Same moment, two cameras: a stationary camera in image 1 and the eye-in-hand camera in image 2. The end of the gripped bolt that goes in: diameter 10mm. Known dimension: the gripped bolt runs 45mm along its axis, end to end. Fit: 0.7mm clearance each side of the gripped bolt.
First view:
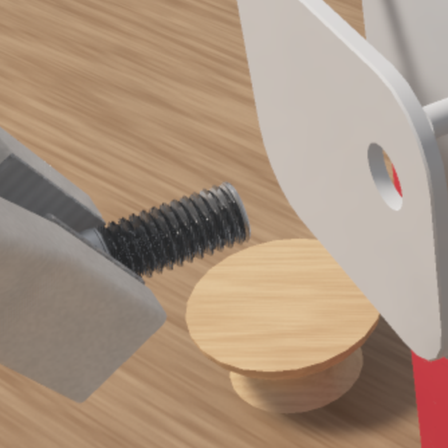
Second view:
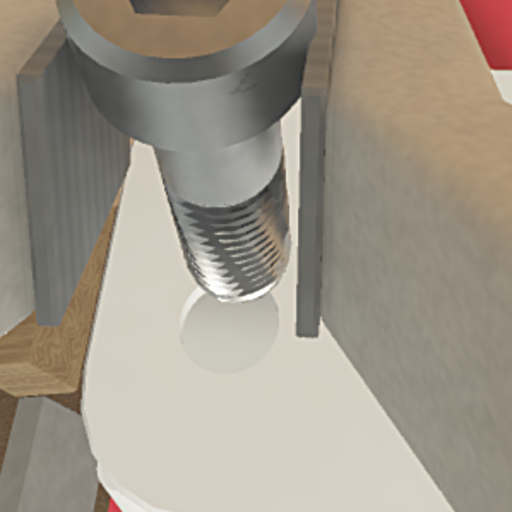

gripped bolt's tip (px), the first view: (237,211)
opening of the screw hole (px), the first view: (384,176)
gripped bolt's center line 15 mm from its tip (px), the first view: (143,245)
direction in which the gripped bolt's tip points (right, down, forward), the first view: [0.85, -0.35, 0.40]
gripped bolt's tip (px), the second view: (239,252)
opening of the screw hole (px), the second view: (229,322)
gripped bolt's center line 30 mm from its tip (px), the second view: (208,88)
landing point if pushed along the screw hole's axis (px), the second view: (253,338)
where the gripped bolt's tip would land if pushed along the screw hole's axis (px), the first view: (374,158)

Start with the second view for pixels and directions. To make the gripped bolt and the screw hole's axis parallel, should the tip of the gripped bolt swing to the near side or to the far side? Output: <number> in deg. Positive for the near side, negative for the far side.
1

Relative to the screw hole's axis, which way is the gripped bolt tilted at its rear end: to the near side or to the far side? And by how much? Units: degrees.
near side, 1°

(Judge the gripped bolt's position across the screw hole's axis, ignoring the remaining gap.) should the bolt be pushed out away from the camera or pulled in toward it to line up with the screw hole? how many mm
pushed out away from the camera, 2.5 mm

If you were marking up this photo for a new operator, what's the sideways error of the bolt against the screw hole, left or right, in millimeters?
Right, 2.3 mm

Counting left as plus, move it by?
2.3 mm

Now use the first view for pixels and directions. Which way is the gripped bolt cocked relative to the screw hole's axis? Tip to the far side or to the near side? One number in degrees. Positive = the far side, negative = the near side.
1

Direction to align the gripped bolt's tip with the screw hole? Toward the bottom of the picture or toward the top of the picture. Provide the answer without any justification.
down

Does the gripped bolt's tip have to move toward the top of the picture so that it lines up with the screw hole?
no
